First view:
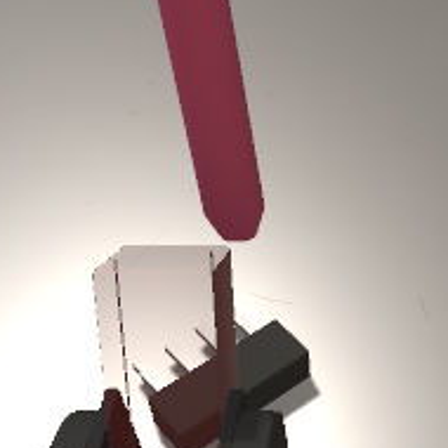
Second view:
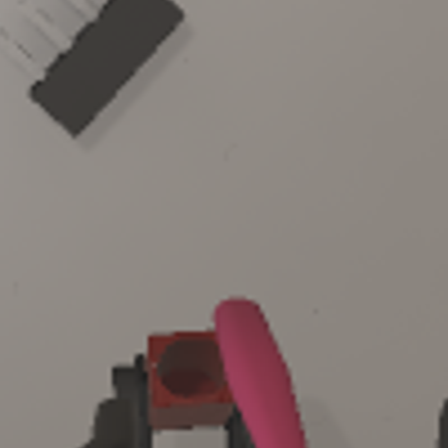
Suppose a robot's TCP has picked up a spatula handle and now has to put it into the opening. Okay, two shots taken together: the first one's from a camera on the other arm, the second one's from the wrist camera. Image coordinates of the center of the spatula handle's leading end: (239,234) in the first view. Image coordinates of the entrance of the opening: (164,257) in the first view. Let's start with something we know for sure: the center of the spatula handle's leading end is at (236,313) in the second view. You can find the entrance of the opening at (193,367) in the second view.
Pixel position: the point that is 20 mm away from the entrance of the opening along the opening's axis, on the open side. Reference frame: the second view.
(198,348)
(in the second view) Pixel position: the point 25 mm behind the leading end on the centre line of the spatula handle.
(245,337)
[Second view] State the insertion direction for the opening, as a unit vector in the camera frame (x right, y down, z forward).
[-0.03, 0.10, 0.99]
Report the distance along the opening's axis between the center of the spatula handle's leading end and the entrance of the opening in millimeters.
1 mm
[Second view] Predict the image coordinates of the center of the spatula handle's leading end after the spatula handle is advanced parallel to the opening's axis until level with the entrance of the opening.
(236,314)
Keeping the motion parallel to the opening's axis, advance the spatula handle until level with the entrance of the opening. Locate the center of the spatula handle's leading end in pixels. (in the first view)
(239,239)
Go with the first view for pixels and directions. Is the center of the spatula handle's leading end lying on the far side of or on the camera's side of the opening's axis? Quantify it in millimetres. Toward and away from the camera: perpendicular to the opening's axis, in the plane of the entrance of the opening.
6 mm to the far side
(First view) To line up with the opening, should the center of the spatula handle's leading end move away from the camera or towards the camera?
Towards
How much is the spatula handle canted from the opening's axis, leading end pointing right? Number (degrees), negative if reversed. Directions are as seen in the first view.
7
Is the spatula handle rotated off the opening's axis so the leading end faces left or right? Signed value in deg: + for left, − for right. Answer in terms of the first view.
-7
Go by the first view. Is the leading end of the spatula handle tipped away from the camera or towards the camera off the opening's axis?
Away
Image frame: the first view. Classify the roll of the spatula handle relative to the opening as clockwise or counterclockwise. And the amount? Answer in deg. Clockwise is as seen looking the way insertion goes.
4° clockwise
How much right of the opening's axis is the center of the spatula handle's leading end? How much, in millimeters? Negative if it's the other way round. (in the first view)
10
